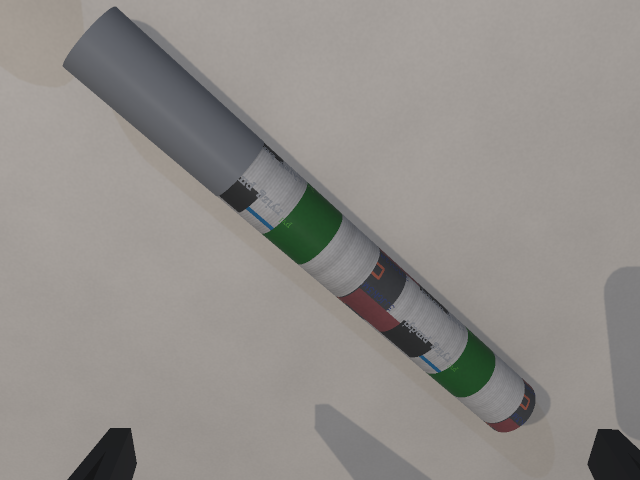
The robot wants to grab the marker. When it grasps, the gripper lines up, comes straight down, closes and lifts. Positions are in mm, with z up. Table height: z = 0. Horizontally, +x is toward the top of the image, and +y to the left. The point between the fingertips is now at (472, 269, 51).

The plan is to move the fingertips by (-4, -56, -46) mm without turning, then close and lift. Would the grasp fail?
Yes.

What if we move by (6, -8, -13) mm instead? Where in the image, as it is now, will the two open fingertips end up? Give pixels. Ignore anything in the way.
(187, 376) and (610, 377)
